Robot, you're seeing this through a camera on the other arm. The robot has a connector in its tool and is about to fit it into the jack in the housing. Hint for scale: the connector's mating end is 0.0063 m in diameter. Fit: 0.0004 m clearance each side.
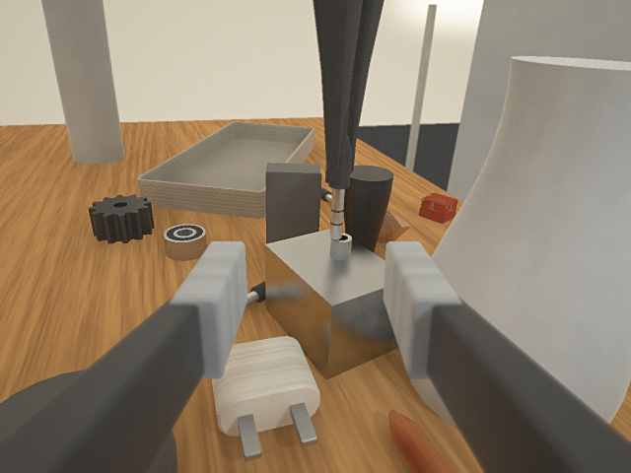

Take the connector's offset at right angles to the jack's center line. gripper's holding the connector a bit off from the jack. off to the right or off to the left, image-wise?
to the left
